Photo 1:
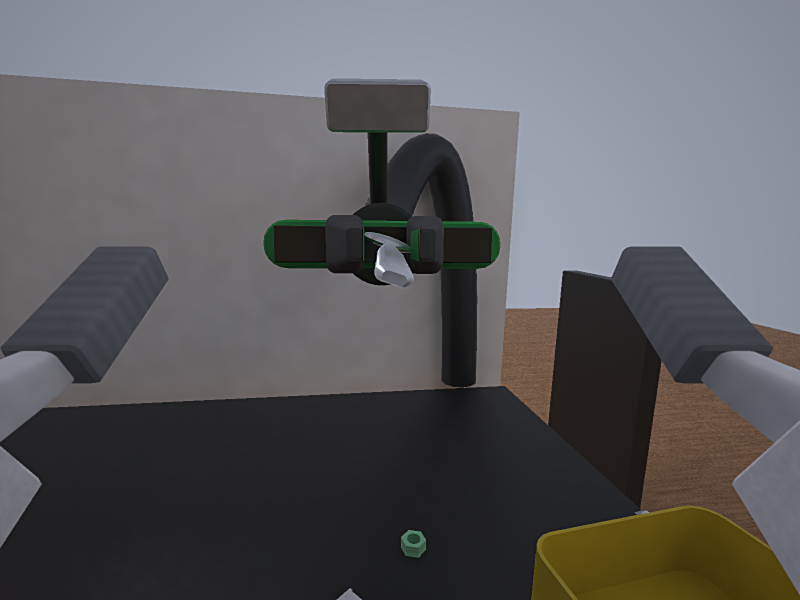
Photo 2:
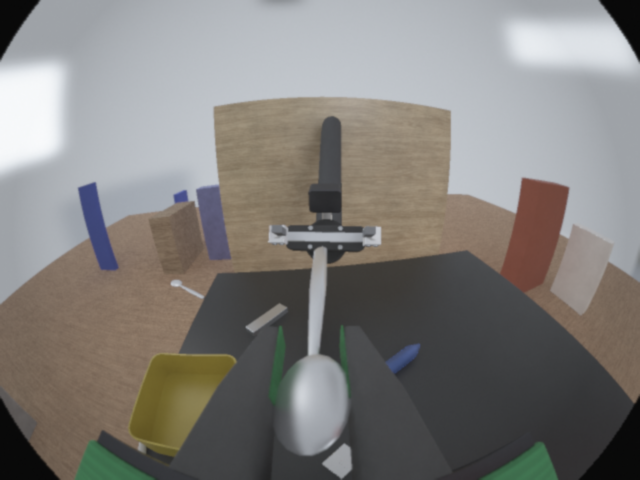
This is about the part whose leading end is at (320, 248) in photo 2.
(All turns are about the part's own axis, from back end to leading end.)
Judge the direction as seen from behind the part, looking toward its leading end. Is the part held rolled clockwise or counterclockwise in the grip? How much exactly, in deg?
18° counterclockwise
